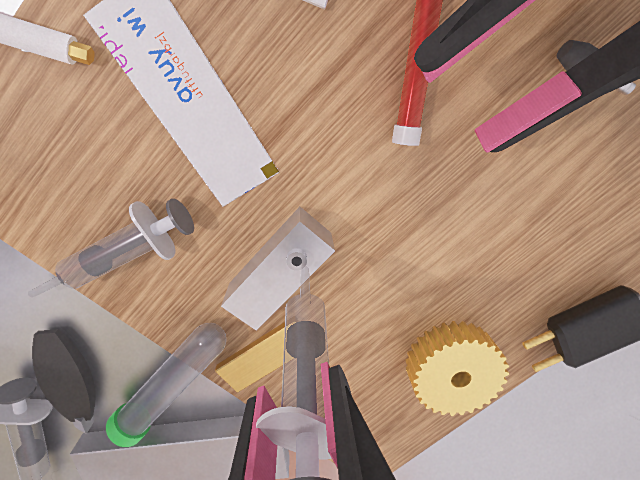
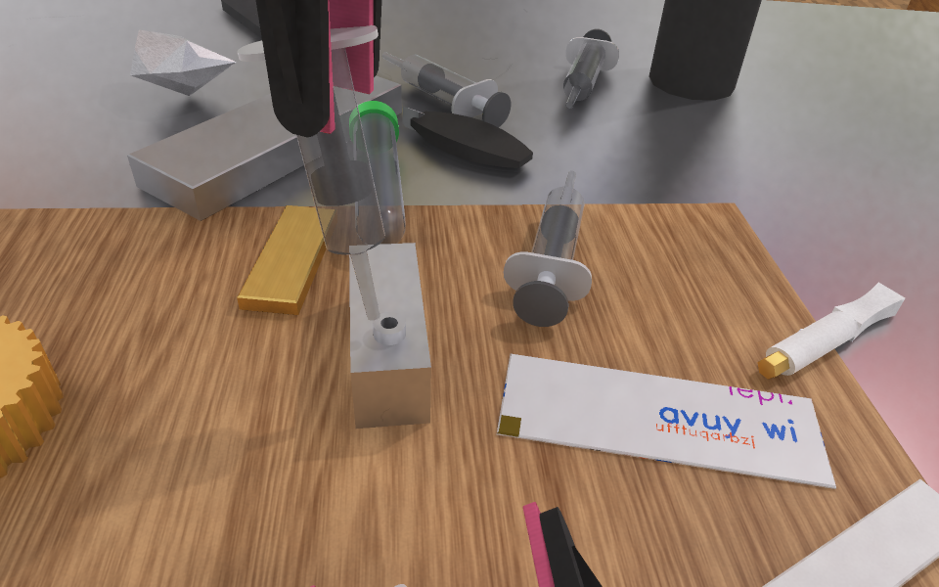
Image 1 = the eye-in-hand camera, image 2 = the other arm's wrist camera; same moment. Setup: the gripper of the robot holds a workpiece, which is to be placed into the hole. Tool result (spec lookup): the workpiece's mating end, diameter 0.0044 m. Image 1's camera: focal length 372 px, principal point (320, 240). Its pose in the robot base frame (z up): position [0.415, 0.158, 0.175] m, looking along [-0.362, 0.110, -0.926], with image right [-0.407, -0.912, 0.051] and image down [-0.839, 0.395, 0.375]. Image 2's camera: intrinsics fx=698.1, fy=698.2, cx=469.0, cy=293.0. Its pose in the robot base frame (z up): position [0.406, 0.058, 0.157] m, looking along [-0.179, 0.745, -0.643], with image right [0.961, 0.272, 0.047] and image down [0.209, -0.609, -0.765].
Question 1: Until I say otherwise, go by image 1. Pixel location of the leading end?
(304, 269)

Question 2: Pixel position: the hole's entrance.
(296, 261)

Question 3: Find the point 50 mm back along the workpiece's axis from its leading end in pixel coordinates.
(306, 368)

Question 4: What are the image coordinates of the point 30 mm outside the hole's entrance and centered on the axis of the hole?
(296, 296)

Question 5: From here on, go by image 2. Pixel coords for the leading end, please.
(373, 316)

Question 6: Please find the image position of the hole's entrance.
(389, 322)

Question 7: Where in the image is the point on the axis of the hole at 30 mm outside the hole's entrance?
(386, 233)

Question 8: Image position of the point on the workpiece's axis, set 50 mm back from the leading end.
(331, 137)

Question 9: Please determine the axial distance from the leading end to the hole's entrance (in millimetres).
3.2 mm

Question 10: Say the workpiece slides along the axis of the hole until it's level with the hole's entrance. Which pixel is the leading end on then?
(374, 325)

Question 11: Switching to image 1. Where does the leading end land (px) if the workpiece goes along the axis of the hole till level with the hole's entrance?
(304, 265)

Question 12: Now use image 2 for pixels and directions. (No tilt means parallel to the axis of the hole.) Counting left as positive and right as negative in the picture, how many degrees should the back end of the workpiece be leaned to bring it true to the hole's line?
-9°

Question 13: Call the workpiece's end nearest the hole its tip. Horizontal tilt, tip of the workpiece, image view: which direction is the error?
Right

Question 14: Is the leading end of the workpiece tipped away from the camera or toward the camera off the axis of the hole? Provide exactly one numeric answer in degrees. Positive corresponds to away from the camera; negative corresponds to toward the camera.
-10

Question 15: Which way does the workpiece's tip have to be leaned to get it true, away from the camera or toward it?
Away

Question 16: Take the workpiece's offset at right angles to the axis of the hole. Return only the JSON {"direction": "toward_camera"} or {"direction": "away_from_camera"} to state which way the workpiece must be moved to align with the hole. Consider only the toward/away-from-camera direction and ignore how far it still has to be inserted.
{"direction": "away_from_camera"}

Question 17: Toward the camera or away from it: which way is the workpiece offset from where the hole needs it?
Toward
